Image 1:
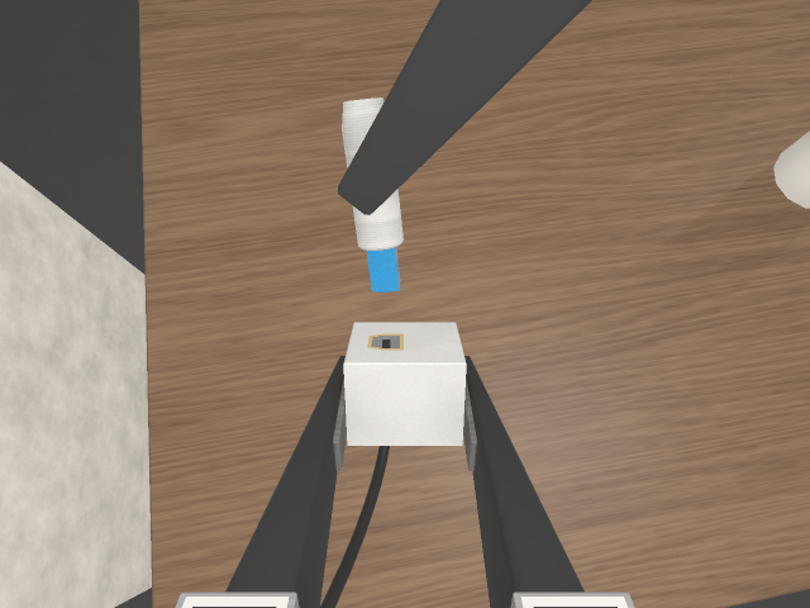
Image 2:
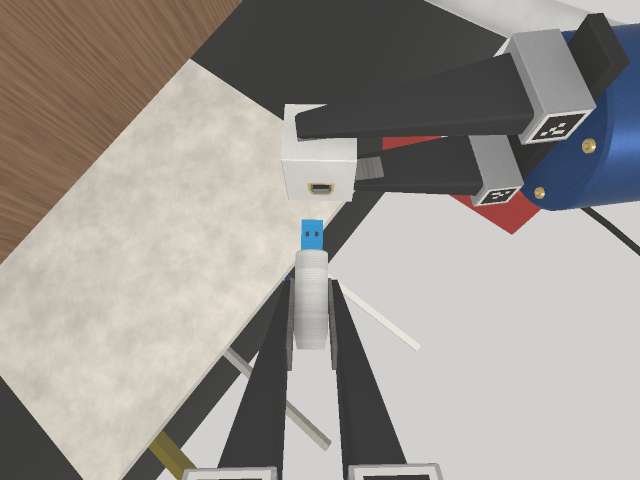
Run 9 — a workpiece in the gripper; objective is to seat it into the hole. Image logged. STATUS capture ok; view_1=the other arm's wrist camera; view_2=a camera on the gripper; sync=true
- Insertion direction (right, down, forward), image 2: [0.03, -0.93, 0.37]
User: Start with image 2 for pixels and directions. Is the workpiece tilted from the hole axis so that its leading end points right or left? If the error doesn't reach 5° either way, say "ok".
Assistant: ok
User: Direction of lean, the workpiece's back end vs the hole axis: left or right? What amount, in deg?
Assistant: Right, 1.5°
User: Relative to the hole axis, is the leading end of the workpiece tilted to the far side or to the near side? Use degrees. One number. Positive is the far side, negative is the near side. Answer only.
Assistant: -5.8
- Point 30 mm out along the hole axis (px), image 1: (384, 233)
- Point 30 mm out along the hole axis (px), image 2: (318, 260)
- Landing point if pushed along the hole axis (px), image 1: (387, 337)
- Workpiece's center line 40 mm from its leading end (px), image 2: (310, 329)
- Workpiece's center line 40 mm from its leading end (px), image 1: (367, 130)
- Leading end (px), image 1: (386, 287)
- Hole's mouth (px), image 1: (386, 341)
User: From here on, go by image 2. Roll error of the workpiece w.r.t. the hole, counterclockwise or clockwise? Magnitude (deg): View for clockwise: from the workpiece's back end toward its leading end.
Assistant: Clockwise, 1.9°
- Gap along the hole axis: 14.6 mm
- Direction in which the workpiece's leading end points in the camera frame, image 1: [0.10, 0.92, 0.37]
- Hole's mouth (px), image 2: (321, 189)
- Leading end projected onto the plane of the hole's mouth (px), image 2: (313, 188)
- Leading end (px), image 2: (312, 222)
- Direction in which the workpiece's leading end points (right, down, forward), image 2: [0.01, -0.96, 0.27]
